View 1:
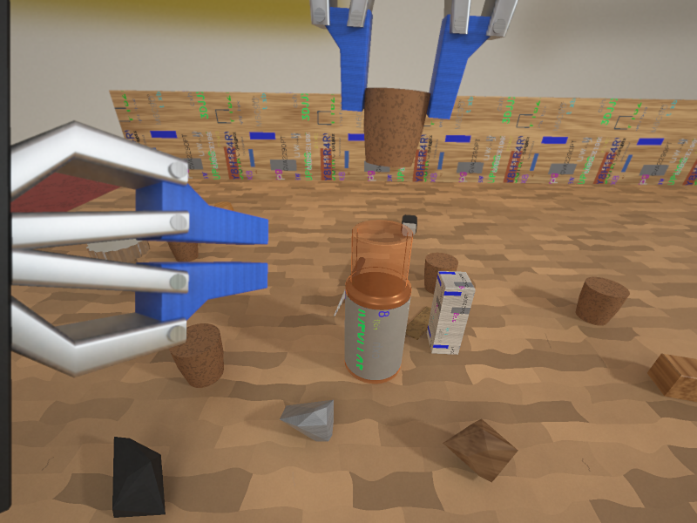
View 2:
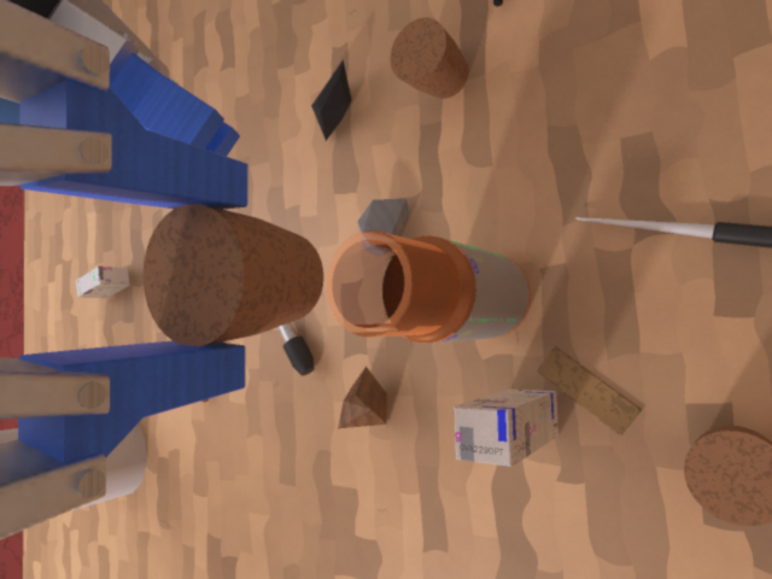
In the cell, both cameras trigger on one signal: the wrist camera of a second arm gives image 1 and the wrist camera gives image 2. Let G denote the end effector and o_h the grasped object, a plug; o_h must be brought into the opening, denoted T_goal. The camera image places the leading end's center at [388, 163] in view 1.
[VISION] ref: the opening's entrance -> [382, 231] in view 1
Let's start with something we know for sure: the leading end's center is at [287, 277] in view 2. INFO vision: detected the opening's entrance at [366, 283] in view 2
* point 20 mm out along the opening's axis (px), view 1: [384, 198]
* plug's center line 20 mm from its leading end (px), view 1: [393, 122]
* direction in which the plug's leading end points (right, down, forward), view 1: [-0.08, 0.90, 0.43]
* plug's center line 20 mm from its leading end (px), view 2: [234, 276]
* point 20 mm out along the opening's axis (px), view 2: [328, 279]
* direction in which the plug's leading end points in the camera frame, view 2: [0.48, -0.01, 0.88]
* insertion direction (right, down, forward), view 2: [0.55, 0.05, 0.83]
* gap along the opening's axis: 39 mm
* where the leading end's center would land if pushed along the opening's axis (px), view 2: [368, 284]
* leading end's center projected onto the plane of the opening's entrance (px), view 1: [383, 230]
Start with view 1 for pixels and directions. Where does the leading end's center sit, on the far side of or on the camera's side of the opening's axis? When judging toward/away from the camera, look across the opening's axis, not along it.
far side
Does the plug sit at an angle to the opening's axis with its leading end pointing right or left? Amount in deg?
3° left
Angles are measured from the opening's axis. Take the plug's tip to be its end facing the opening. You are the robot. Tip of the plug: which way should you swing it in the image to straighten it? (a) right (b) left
a
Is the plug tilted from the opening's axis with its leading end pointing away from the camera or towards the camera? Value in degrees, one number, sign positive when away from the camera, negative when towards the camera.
-5
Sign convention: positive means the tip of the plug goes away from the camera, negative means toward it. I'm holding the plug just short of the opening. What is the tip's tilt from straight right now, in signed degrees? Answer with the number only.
-5
